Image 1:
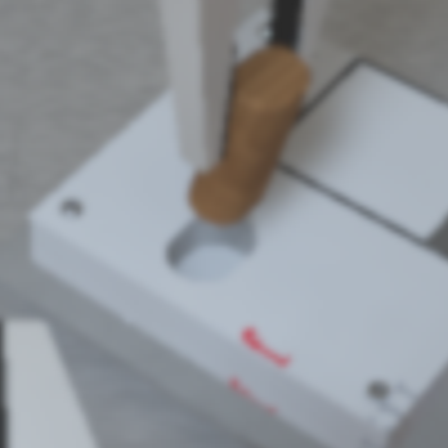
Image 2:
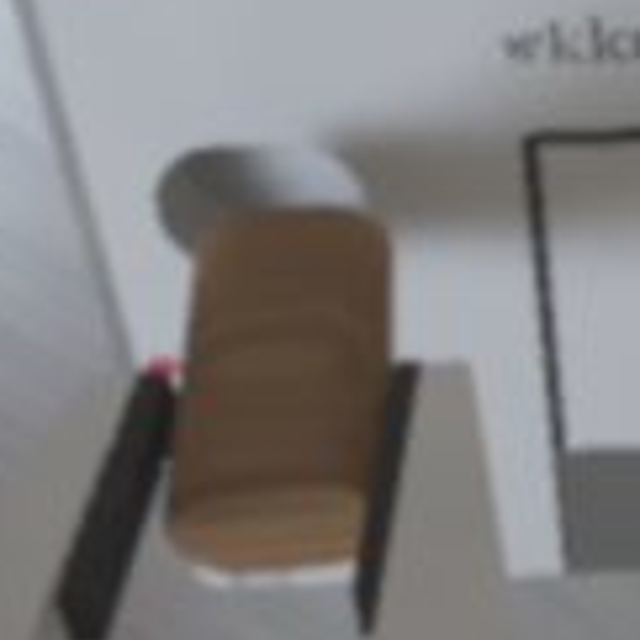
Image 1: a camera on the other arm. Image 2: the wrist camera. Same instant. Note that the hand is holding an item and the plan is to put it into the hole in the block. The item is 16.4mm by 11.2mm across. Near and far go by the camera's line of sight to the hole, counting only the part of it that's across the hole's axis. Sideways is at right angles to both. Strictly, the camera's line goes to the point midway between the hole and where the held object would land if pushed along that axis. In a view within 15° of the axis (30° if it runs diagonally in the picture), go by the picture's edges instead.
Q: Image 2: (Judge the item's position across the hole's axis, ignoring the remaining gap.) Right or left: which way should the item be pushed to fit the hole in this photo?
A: It should be pushed to the left.
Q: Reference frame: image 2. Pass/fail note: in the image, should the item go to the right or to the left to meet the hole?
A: To the left
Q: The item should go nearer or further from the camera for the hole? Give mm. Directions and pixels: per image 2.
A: Further, 2.8 mm.
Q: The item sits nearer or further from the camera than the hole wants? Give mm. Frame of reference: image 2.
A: Nearer, 2.8 mm.
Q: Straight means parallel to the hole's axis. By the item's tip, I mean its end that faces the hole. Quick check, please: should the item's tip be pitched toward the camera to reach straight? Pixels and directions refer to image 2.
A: No
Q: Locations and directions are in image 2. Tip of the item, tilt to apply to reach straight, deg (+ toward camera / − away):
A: -6°
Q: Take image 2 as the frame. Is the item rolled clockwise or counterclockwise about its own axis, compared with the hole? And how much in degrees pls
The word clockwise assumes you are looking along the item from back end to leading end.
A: 0°
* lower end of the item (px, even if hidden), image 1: (224, 197)
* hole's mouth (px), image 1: (211, 245)
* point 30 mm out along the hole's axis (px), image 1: (223, 126)
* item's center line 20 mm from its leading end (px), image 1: (254, 119)
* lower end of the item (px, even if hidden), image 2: (295, 250)
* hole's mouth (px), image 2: (261, 210)
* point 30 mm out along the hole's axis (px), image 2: (191, 425)
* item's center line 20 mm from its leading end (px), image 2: (285, 425)
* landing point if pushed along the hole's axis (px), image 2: (311, 198)
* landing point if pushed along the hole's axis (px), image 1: (221, 228)
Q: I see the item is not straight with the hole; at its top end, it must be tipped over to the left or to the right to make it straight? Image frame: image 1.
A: It must be tipped to the left.
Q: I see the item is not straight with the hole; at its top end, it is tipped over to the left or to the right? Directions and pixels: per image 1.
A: It is tipped to the right.
